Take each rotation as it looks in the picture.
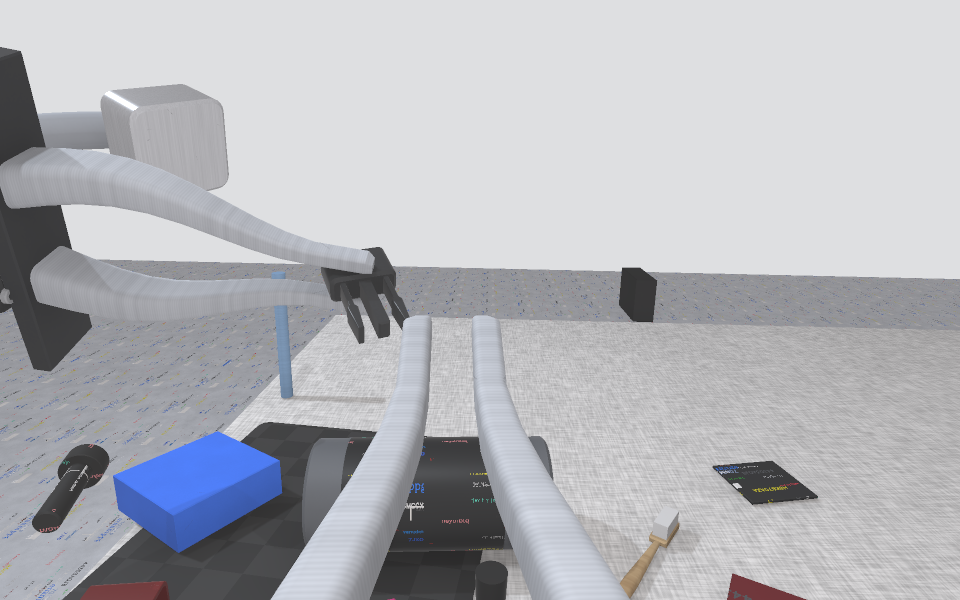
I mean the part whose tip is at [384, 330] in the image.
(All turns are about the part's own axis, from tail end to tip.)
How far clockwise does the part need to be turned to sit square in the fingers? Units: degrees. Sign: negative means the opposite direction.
5
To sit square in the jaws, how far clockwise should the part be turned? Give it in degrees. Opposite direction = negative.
5
